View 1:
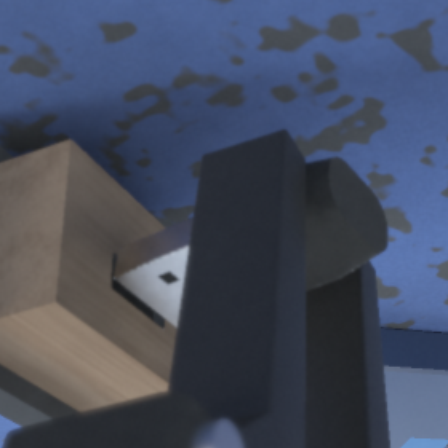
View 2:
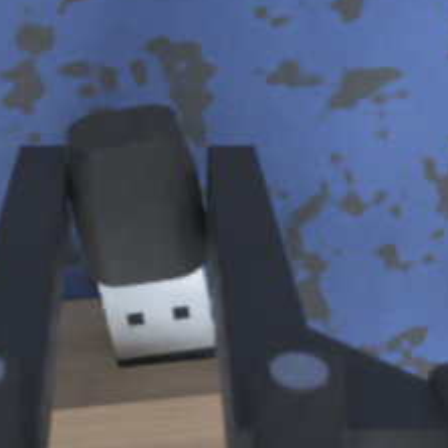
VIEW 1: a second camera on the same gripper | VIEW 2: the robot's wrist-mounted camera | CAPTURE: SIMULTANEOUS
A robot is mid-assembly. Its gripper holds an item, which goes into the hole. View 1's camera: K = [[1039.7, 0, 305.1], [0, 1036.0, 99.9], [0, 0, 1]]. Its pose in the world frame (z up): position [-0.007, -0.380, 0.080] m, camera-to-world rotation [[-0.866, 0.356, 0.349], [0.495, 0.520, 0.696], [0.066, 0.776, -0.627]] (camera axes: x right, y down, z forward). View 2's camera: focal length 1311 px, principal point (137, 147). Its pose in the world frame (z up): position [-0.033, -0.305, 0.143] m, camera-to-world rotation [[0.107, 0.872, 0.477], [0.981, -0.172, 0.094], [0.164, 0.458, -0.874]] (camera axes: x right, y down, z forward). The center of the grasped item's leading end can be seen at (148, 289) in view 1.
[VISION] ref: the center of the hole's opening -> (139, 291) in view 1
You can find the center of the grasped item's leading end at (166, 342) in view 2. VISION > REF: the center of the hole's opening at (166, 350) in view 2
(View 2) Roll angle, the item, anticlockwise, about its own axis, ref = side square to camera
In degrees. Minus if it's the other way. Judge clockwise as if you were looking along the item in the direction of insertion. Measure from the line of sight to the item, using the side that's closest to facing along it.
-6

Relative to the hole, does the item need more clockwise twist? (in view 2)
No.

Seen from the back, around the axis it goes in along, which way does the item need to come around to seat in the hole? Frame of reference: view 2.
Counterclockwise

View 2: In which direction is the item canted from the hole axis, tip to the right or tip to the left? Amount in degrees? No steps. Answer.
right, 10°

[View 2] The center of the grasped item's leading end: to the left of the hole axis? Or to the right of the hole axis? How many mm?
0.0 mm

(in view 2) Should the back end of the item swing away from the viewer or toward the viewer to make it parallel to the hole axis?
away

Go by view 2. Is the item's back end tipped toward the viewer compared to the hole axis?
yes

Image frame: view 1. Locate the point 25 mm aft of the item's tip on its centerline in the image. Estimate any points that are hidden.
(323, 218)

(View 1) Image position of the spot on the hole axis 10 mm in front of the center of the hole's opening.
(213, 270)

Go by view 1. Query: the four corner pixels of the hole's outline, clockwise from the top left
(112, 251), (165, 295), (164, 330), (110, 287)

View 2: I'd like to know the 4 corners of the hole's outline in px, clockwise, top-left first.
(111, 344), (212, 334), (221, 357), (117, 368)

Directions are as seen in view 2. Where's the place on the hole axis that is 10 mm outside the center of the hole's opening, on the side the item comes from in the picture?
(166, 280)

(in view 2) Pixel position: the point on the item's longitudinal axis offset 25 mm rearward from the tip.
(128, 163)

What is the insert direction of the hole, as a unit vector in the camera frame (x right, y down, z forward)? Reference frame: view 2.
[0.00, 0.89, 0.46]

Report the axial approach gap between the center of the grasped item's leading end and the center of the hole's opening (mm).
1.2 mm

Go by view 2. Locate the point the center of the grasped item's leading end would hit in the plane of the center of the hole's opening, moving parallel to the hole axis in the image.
(166, 350)

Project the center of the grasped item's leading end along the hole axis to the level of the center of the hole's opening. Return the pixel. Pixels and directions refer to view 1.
(139, 291)

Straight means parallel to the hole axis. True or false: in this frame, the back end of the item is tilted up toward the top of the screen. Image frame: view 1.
True

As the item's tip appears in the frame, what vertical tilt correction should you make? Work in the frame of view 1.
Tip tilted up
